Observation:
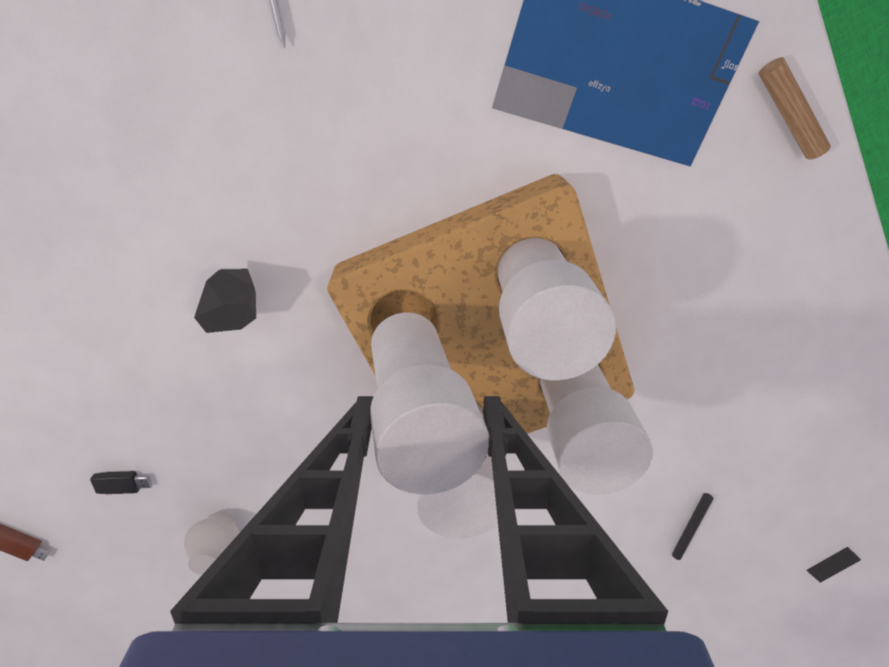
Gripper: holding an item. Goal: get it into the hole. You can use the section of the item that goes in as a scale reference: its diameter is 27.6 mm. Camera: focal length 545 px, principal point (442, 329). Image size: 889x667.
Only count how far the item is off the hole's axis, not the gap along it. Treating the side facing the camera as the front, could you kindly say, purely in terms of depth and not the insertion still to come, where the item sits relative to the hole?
Behind it
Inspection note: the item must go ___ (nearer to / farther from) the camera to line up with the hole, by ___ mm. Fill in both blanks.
Nearer to, 4 mm
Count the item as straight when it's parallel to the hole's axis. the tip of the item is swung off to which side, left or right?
left
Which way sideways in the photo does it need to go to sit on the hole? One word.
left
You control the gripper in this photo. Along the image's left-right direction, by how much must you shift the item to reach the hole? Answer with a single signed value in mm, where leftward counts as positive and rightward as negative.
+1 mm
